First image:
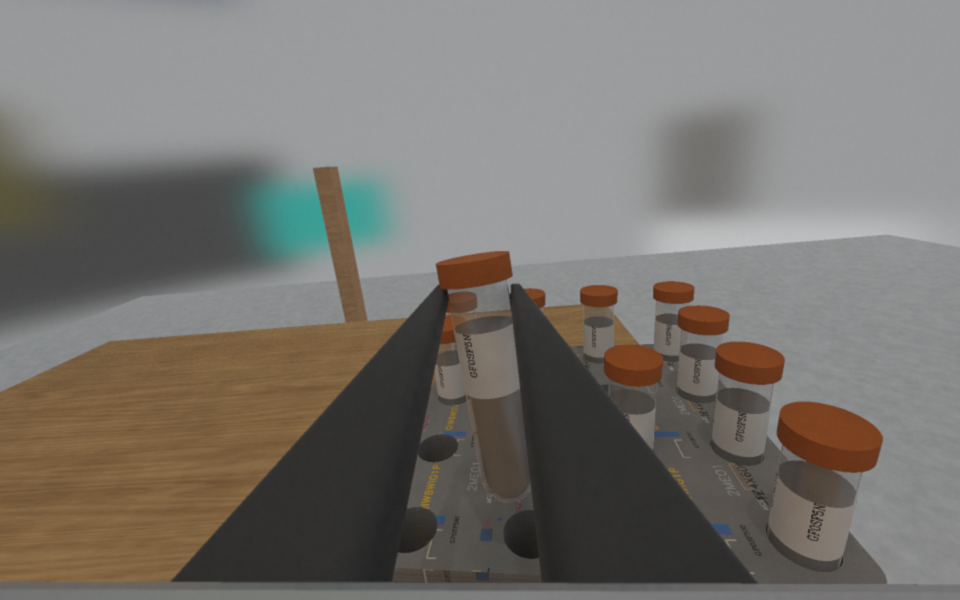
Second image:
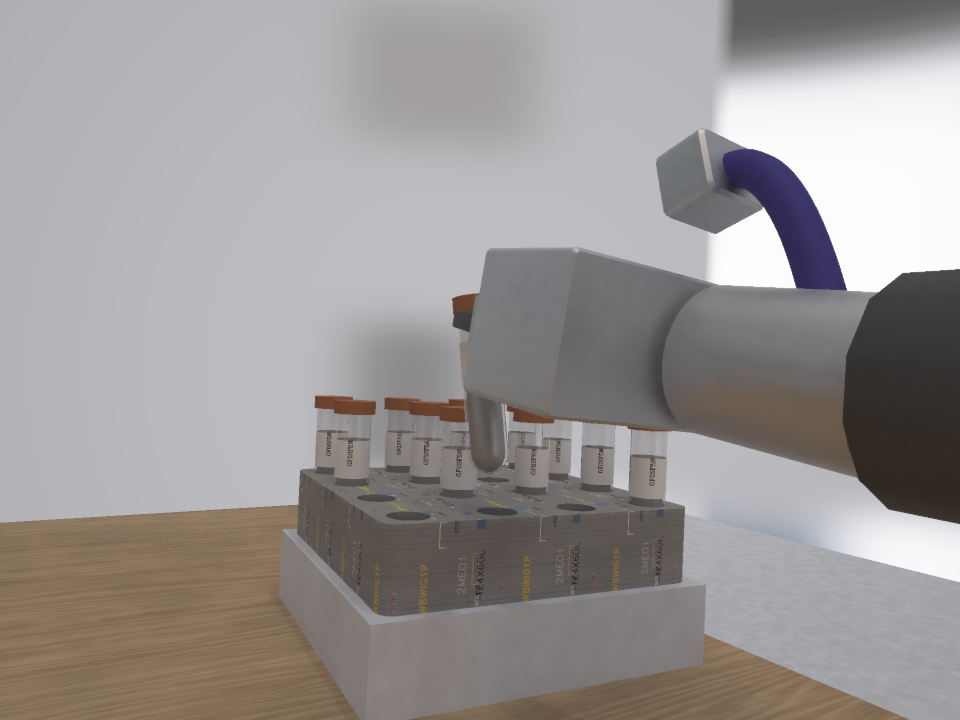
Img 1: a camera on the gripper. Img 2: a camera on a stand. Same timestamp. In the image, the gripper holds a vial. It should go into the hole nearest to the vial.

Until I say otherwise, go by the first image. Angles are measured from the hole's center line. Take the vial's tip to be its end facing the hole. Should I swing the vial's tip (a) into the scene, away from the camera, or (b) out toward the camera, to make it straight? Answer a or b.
a
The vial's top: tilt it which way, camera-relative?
Toward the camera.
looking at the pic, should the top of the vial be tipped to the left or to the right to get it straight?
right
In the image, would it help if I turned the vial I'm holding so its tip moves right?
No
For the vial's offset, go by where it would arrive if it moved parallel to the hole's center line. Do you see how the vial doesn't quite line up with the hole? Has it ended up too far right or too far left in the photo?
It's ended up too far left.
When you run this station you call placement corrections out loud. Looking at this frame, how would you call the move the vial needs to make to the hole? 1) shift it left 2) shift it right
2
